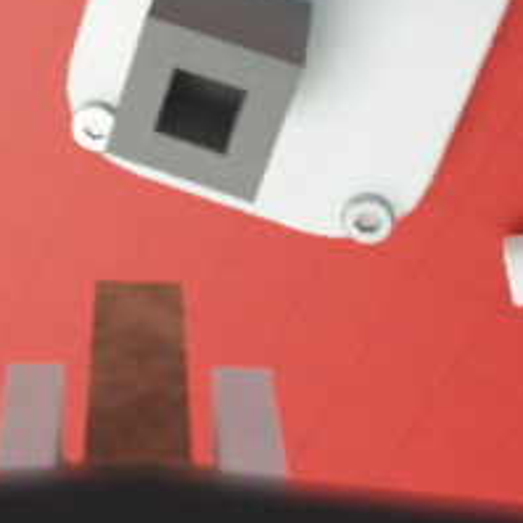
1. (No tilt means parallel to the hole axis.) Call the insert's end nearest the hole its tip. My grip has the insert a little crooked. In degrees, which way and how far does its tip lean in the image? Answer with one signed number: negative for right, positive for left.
8°
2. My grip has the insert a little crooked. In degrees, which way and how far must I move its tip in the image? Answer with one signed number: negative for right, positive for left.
-8°
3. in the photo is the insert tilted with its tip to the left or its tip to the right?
left
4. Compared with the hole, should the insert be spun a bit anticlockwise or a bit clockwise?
clockwise
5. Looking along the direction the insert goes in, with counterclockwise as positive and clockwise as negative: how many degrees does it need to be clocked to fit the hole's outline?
-16°
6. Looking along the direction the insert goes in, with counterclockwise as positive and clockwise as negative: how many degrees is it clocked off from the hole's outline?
16°
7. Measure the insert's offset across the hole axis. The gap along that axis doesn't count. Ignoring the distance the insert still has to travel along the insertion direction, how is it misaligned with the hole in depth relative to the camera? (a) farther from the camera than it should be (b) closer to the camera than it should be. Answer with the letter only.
a
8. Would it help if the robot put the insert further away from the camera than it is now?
No
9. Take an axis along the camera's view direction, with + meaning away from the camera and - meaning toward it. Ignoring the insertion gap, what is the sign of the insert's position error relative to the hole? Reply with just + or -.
+
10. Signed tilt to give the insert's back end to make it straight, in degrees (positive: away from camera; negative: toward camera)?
+8°
